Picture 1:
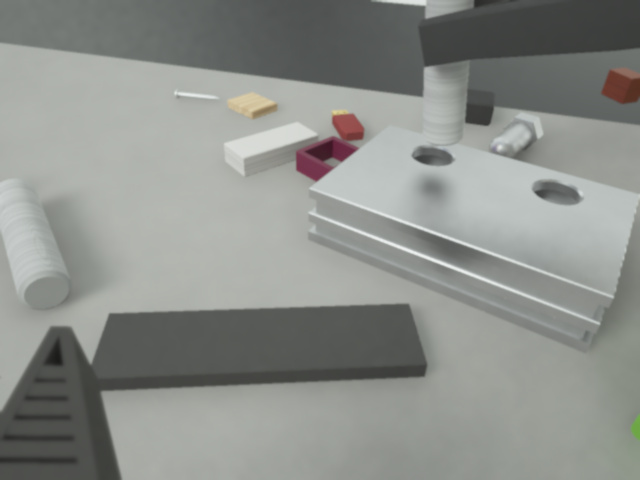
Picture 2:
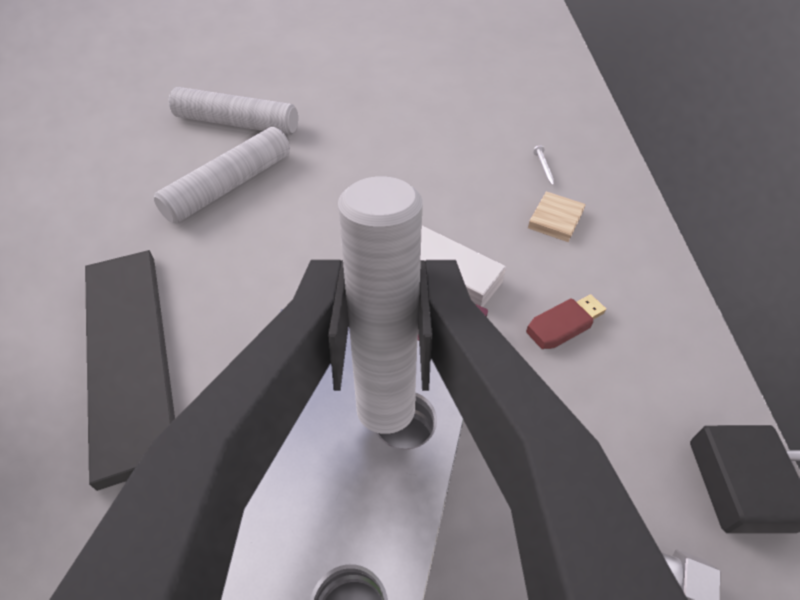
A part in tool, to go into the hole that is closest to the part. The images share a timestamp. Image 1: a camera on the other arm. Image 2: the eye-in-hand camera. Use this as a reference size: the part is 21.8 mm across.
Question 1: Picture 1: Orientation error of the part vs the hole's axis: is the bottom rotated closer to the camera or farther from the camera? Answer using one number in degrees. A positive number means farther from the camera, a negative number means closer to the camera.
-0.1
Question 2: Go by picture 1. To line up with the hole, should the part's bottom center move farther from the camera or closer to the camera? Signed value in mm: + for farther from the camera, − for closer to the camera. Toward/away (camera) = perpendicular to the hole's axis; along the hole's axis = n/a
7.5
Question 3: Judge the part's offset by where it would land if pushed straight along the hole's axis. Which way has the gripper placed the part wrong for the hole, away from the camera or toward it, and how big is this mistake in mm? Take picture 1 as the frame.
Toward the camera, 7.5 mm.
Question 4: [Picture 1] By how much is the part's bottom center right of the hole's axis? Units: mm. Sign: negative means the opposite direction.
3.8
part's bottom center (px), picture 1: (442, 139)
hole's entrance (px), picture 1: (432, 155)
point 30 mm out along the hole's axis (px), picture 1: (441, 105)
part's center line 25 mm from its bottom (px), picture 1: (445, 94)
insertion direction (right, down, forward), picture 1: [-0.03, 0.80, 0.60]
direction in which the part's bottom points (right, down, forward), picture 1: [0.09, 0.82, 0.57]
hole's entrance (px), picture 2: (404, 419)
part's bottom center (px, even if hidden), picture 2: (385, 411)
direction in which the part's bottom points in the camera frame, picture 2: [0.00, 0.73, 0.69]
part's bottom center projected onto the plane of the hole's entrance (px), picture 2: (386, 428)
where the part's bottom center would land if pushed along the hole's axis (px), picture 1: (438, 162)
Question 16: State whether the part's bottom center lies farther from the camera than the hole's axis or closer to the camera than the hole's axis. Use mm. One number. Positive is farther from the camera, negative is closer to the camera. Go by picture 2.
-4.0
